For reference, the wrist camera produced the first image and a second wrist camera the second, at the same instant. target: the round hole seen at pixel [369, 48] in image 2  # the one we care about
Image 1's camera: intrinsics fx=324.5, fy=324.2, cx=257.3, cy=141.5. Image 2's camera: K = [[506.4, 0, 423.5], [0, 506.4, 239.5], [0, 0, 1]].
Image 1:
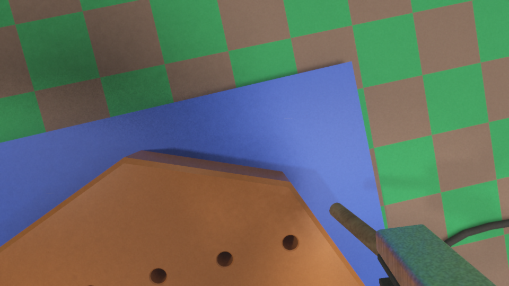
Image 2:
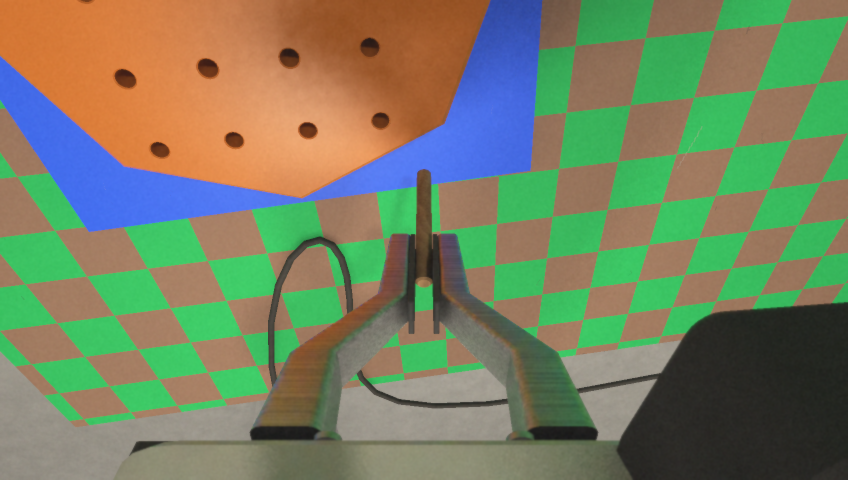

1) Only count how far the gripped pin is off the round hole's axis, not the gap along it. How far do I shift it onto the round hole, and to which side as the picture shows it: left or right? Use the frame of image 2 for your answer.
9.8 mm to the left

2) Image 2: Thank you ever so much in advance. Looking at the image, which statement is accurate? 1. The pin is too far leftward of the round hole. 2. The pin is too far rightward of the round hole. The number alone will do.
2

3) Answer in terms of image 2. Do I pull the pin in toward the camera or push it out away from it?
Pull it in toward the camera, 42.7 mm.

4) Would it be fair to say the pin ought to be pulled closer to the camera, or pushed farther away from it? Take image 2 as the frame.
pulled

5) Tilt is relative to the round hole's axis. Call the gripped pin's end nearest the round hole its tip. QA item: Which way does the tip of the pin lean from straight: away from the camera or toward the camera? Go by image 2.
The tip leans 8° toward the camera.

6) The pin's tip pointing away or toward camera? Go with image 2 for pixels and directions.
toward

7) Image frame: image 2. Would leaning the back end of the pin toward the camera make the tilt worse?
No

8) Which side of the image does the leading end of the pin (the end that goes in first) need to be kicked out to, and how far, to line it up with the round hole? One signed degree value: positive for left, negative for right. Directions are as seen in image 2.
8°
